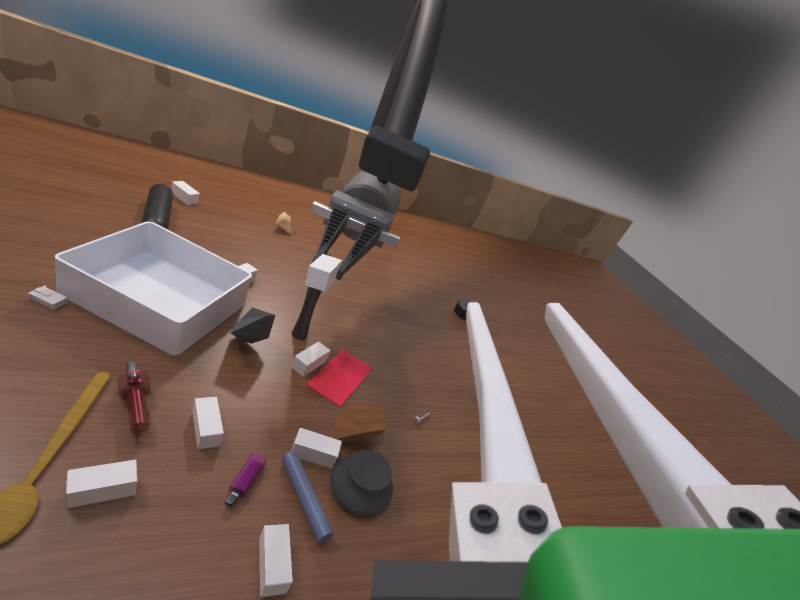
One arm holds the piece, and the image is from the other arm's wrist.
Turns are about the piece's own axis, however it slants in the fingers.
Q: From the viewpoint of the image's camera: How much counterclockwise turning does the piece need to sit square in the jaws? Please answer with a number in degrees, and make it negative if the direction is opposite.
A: -6
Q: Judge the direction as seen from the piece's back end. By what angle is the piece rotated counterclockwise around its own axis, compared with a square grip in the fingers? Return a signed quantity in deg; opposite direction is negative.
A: -6
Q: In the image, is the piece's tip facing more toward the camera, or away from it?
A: Toward
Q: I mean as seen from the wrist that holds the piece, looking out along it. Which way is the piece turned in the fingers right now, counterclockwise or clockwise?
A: Clockwise
